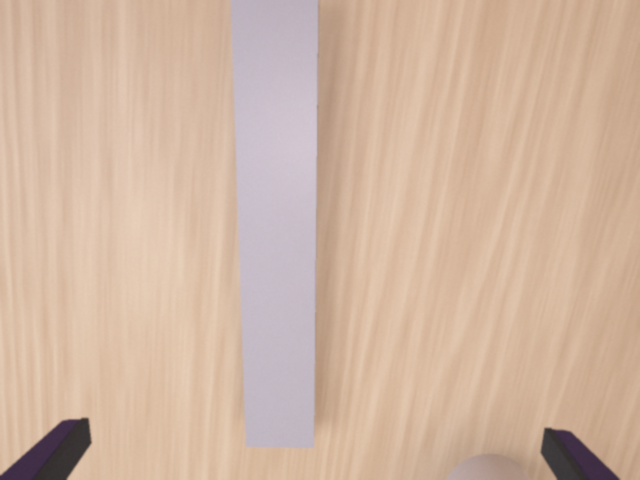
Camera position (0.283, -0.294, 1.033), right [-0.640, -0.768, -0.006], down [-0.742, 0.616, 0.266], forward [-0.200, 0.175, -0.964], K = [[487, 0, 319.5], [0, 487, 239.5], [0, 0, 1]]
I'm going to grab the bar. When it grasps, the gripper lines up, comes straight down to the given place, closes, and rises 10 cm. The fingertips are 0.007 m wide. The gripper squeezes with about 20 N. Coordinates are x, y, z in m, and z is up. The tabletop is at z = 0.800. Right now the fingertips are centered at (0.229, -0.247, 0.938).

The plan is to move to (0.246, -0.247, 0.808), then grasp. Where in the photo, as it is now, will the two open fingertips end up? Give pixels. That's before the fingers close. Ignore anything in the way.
(190, 230) and (403, 235)

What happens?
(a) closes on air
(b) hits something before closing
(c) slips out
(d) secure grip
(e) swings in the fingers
d
